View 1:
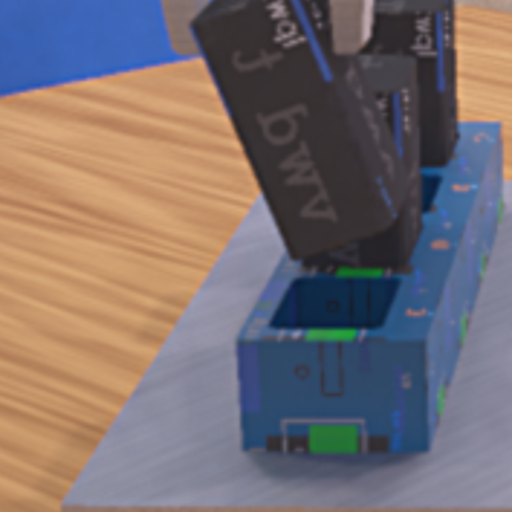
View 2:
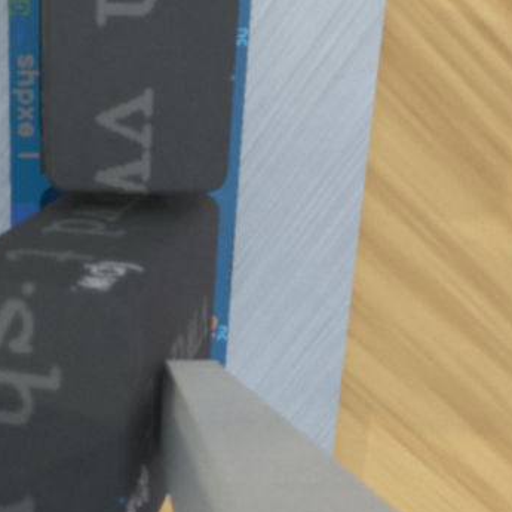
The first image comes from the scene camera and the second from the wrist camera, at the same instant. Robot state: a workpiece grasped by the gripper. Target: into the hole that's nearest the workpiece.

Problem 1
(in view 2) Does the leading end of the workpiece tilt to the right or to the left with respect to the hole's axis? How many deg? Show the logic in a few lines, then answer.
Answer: Leading end at (141, 303)
50 mm back along its center line: (34, 432)
If it were straight, that would be at (189, 444)
The difference has a component of 146.2 px to the left
At about 8.77 px/mm, that's 146.2 / 8.77 = 16.7 mm
Its rear end leans asin(16.7 / 50) = 20° that way, so its leading end points to the right
=> Right, 20°
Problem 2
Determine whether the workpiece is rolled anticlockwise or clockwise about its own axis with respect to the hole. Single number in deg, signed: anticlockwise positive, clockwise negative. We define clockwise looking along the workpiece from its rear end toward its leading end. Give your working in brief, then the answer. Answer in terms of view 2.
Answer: Across its leading end, its midline runs from (75, 296) to (210, 311)
Matched to the hole, that would run from (75, 296) to (210, 311)
So it's rolled about 0°
=> 0
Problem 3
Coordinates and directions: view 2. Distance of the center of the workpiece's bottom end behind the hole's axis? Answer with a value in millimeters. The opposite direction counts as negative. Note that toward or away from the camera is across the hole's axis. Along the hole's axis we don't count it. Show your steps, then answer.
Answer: View 2: leading end at (141, 303), hole at (108, 291)
View 1: leading end at (353, 222), hole at (336, 302)
Let g be the gap along the axis, d the offset away from view 2's camera, and s the offset to the right in view 2
s ≈ 4.8 mm
In view 2 it looks 3.2 mm out along the axis: 0.31 g + 0.95 d - 0.04 s = 3.2
In view 1 it looks 17.2 mm out along the axis: 0.96 g - 0.29 d + 0.04 s = 17.2
Solving: g = 17.1 mm, d = -2.0 mm
=> -2.0
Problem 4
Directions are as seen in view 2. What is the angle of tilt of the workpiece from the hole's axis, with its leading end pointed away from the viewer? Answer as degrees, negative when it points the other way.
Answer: 6
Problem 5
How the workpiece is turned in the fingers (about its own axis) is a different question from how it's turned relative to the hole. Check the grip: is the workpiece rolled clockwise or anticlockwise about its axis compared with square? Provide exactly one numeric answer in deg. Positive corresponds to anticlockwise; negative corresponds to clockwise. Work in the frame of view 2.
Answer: 0
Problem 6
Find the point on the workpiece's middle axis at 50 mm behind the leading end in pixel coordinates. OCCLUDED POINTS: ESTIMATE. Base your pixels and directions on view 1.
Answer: (262, 8)
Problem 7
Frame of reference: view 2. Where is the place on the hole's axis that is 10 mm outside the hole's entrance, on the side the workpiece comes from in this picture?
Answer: (112, 309)
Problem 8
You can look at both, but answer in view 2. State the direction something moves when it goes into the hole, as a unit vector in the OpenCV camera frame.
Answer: [-0.05, -0.34, 0.94]
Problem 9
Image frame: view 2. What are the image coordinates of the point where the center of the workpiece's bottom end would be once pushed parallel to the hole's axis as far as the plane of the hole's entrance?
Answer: (131, 273)
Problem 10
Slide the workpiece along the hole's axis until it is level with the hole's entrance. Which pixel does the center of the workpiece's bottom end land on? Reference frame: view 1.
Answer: (356, 297)
